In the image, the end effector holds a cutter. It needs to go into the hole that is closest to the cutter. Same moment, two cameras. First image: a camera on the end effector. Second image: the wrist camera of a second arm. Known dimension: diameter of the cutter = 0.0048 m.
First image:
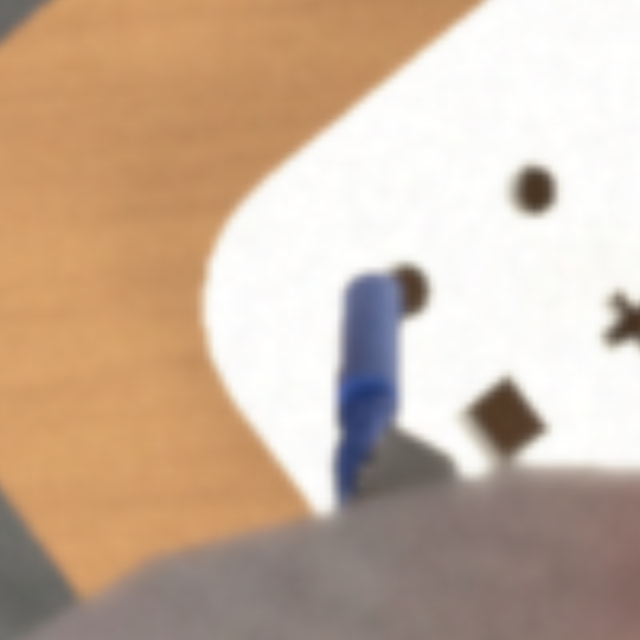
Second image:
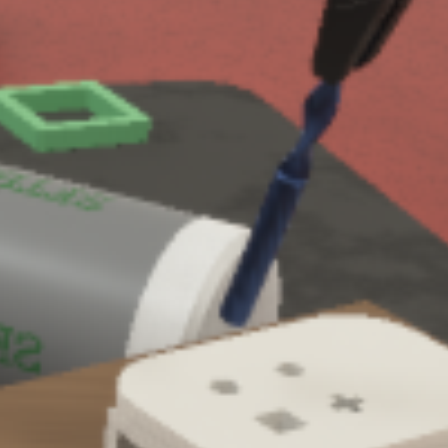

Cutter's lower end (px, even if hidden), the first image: (370, 297)
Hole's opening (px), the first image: (402, 291)
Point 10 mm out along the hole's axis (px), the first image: (375, 297)
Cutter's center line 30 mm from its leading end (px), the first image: (367, 422)
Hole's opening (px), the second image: (225, 386)
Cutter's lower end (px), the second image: (232, 318)
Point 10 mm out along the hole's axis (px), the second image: (232, 327)
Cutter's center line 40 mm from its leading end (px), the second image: (323, 99)
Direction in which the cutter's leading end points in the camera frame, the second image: [-0.29, 0.70, 0.66]
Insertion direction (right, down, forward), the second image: [-0.09, 0.87, 0.49]
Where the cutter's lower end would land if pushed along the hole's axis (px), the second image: (224, 386)
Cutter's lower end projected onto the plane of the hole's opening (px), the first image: (401, 290)
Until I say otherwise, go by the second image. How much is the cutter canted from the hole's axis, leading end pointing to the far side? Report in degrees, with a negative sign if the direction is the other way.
13
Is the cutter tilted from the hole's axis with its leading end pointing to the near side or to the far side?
Far side
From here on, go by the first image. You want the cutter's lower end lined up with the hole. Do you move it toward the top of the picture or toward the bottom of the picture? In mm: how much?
Down, 0.1 mm
